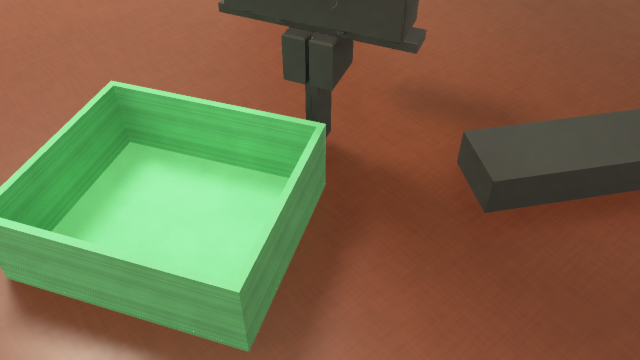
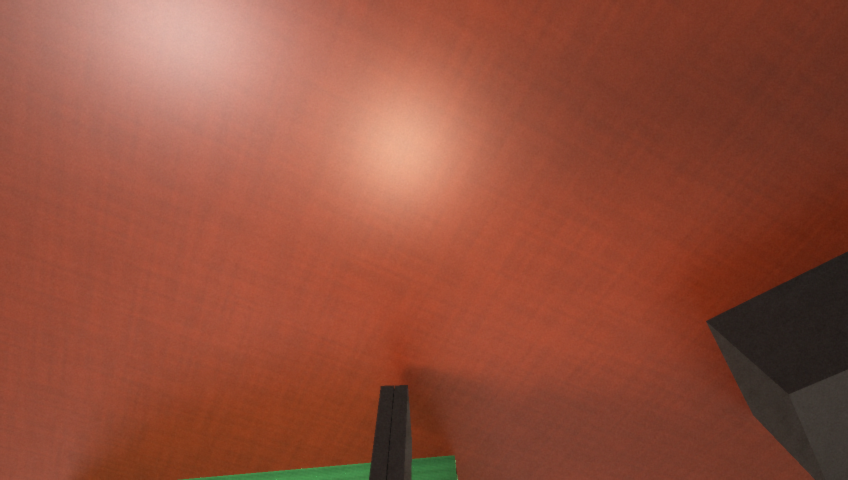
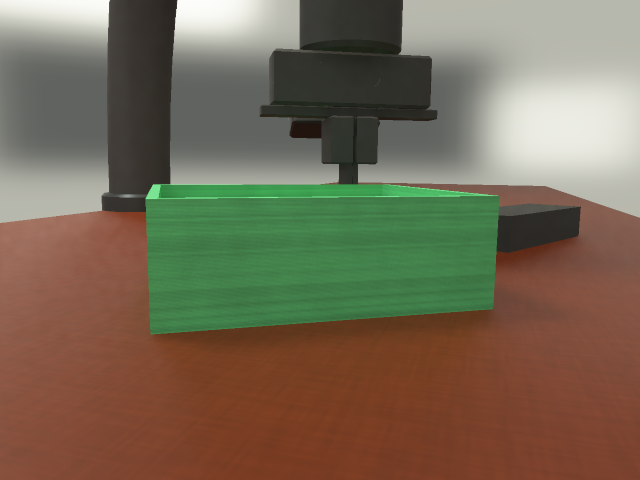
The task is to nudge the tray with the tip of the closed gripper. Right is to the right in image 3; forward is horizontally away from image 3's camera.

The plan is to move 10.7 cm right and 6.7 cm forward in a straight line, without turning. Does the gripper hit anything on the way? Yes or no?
Yes
